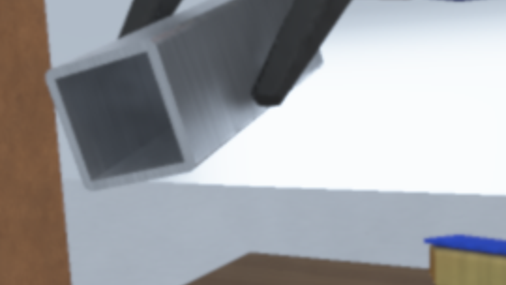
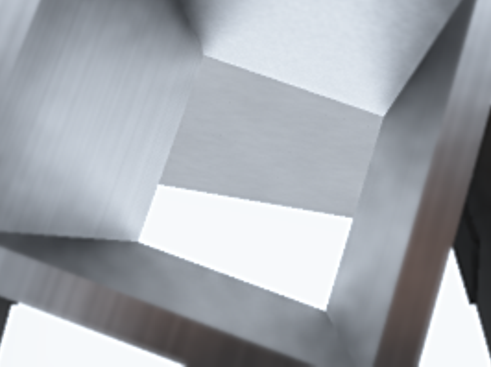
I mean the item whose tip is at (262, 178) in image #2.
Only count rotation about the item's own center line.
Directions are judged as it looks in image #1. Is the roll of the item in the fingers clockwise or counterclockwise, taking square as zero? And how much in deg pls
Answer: Counterclockwise, 19°
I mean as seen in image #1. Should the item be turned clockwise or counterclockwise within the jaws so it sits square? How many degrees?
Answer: Clockwise, 19°
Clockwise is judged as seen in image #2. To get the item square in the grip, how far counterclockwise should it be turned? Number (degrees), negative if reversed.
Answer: 19
